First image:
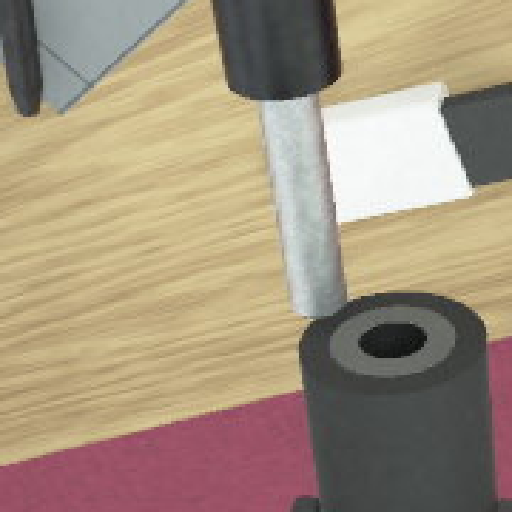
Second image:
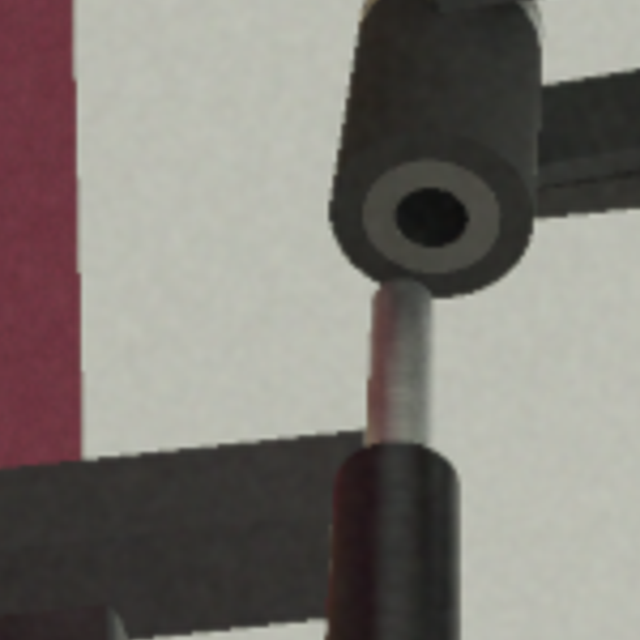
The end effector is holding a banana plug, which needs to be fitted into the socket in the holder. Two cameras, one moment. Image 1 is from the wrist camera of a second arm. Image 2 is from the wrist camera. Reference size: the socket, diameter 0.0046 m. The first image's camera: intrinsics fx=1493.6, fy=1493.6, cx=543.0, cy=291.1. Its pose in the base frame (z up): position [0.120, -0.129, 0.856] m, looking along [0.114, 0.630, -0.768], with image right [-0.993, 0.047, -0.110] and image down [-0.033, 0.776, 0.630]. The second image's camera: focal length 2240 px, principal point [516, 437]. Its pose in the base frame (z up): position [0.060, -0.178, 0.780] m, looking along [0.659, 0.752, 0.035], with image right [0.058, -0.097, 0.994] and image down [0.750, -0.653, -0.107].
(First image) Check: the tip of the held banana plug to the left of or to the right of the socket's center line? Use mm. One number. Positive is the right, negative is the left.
-4.7

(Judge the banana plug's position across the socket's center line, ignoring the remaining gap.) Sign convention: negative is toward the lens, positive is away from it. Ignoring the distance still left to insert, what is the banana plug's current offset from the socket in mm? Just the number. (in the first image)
3.7

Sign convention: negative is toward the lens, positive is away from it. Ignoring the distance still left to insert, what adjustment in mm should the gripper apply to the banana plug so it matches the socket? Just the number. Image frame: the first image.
-3.7

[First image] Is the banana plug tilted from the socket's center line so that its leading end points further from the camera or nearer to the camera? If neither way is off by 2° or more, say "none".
Further

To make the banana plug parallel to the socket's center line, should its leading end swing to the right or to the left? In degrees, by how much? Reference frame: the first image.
Left, 1°

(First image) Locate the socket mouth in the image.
[392, 340]

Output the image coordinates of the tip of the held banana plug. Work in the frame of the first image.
[320, 307]

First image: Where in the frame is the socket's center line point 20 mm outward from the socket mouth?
[365, 68]

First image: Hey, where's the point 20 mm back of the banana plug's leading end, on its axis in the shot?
[280, 44]

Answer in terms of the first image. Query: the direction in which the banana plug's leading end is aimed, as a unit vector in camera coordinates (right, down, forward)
[0.04, 0.82, 0.57]

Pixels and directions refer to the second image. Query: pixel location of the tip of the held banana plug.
[402, 298]

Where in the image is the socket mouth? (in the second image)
[431, 217]

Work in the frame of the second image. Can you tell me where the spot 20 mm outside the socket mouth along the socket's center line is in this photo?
[409, 427]

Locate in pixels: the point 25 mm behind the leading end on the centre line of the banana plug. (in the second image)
[395, 573]

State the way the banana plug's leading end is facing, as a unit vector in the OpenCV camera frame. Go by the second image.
[-0.02, -0.66, 0.75]

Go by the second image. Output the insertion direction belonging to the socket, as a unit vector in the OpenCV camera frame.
[0.03, -0.66, 0.75]

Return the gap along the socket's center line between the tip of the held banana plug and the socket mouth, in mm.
1.1 mm

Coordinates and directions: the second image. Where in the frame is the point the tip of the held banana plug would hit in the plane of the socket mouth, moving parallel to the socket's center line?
[404, 288]

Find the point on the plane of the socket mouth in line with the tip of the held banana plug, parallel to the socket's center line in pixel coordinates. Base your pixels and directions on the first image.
[322, 320]

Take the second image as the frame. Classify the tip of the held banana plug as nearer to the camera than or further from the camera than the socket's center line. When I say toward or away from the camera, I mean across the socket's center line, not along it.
Further
